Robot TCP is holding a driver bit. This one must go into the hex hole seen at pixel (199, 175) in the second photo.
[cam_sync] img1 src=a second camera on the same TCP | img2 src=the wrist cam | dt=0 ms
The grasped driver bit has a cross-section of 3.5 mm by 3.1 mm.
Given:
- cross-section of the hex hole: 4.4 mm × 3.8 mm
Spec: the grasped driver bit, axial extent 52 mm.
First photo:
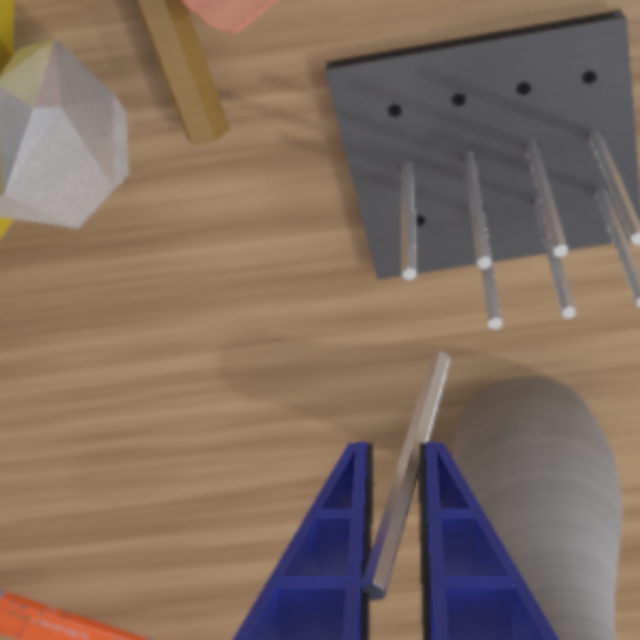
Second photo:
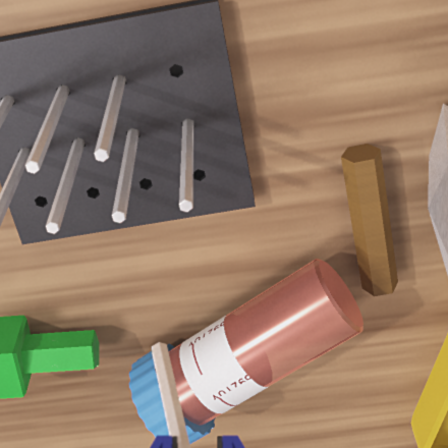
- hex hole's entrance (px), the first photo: x=394, y=110
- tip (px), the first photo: x=440, y=358
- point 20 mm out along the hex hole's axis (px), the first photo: x=394, y=147
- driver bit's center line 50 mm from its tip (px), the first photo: x=375, y=582
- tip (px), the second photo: x=159, y=347
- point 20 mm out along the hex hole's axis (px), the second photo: x=199, y=208
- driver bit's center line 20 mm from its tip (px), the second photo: x=177, y=429
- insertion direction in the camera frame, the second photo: [0.00, -0.46, 0.89]
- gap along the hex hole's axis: 86.1 mm
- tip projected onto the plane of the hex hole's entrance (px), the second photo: x=171, y=156
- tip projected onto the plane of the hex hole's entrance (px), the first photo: x=426, y=132
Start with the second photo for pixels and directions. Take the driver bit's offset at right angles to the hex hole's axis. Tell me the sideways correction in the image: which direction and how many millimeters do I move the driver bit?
Right, 8.7 mm
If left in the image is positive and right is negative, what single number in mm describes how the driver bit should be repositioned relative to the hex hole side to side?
-8.7 mm
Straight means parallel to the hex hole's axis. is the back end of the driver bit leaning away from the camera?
yes
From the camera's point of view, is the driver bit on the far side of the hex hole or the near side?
The near side
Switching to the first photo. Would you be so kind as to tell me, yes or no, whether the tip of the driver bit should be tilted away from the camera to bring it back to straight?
No
